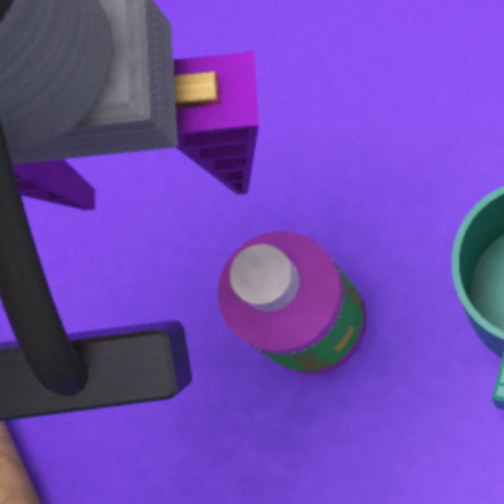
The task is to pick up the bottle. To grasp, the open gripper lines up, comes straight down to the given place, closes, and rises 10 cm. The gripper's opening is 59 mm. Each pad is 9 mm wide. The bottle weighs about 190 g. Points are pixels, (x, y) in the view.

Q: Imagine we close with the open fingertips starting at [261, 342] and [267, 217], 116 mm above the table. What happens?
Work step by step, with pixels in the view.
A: Way in: clear.
The fingers overlap it by 8 mm from their tips.
Width at the pads: 27 mm
Once gripped, the pads press on it head-on.
Weight: about 190 g
Center of mass: [293, 303], 0 mm horizontally from the middle of where it's gripped
The pads can hold that.
Answer: It's held firmly, and lifts cleanly.
